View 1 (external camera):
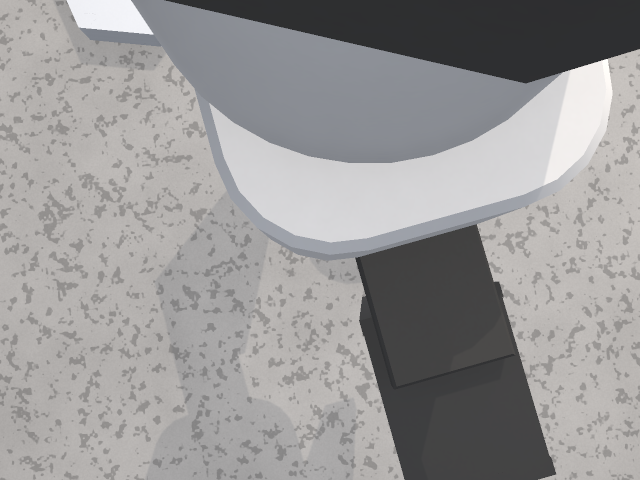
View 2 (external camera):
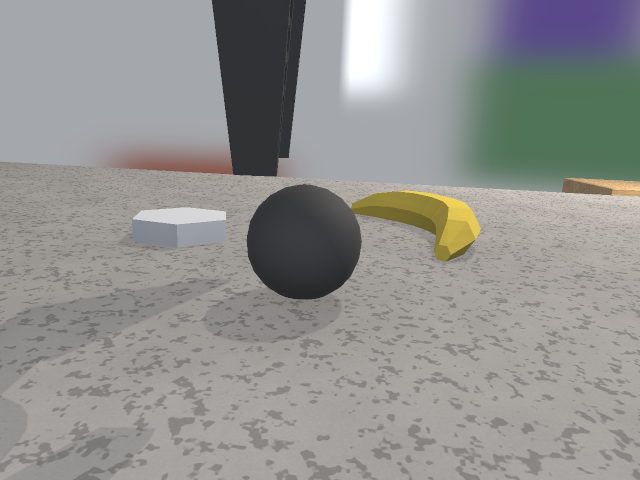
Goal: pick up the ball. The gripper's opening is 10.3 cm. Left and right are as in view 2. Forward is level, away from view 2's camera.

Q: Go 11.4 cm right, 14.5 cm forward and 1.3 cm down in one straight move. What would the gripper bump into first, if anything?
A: Nothing
